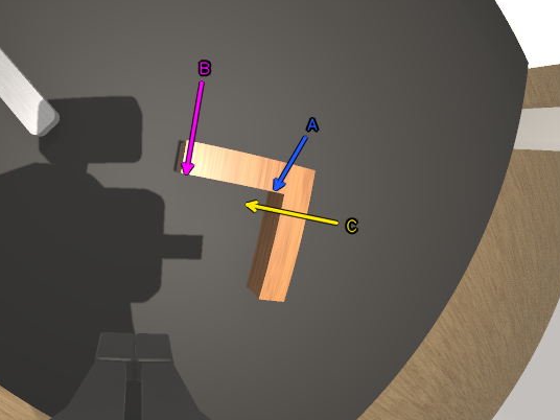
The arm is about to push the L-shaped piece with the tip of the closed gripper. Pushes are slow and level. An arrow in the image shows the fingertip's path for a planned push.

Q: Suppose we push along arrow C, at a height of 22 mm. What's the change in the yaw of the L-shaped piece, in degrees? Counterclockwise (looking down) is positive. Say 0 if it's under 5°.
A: 0
